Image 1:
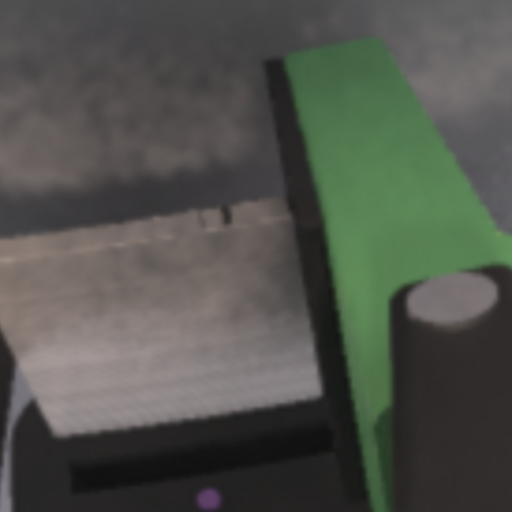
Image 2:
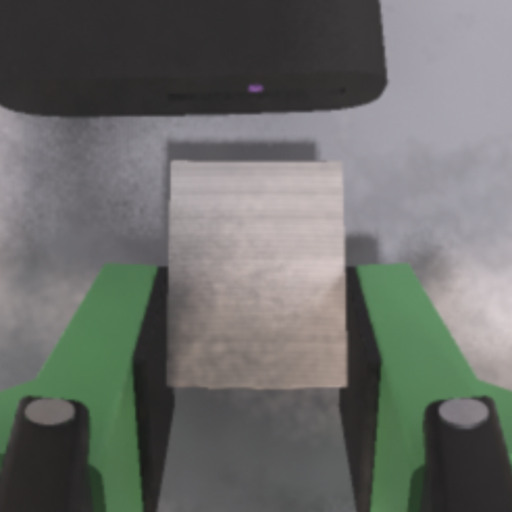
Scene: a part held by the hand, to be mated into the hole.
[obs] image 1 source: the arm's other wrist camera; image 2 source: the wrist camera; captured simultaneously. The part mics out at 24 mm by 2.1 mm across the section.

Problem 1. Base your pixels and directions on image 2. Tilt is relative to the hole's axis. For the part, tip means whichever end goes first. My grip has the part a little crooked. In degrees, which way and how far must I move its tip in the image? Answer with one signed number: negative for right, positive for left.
2°

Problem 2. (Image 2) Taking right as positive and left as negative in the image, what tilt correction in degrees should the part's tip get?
-2°

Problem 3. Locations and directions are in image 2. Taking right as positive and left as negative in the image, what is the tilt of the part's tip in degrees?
2°

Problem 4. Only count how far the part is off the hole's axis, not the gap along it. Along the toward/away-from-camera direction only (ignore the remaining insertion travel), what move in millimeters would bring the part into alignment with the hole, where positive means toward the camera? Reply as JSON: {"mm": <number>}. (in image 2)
{"mm": 1}
